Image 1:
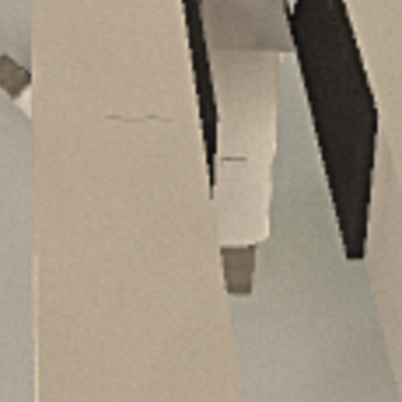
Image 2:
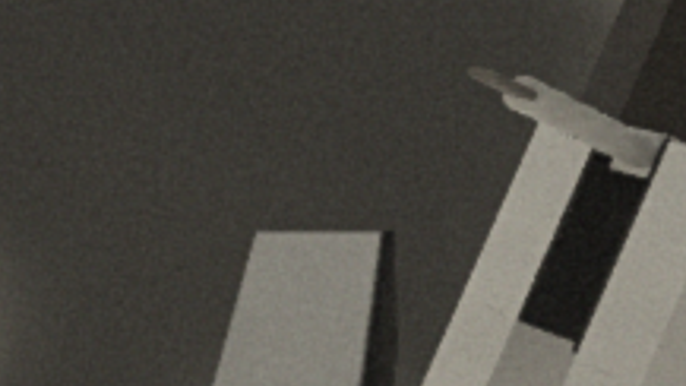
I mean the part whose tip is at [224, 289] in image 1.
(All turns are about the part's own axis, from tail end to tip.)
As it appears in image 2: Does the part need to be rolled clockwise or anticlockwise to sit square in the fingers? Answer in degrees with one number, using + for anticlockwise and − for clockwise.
-4.6
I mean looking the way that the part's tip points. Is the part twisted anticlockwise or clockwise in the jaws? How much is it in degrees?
4.6 deg clockwise
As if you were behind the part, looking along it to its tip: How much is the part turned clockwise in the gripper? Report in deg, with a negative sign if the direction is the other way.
+4.6
